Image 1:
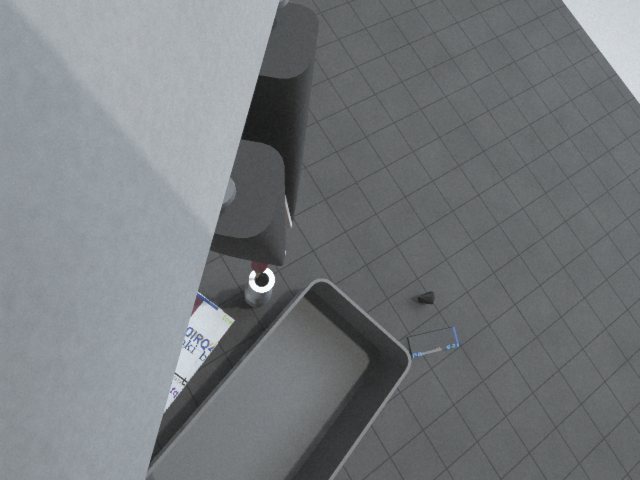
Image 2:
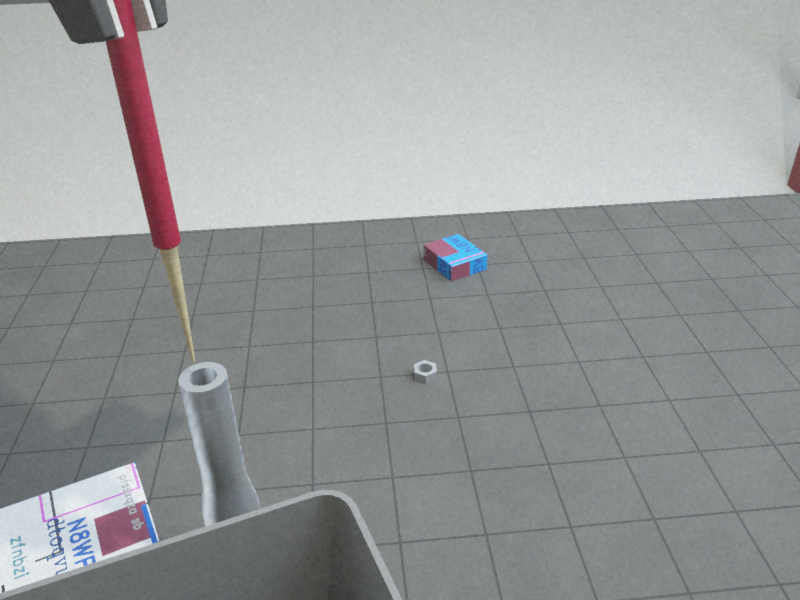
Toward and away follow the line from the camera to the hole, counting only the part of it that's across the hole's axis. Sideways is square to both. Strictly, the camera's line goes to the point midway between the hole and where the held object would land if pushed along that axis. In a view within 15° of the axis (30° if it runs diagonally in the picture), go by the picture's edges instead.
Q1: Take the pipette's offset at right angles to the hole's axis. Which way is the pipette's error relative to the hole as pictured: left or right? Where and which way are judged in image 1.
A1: Left
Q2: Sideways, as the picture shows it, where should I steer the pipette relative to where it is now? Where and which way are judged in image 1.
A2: Further right
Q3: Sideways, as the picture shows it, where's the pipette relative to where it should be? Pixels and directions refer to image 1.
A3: Too far left
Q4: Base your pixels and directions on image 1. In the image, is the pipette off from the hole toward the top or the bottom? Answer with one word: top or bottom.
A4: top
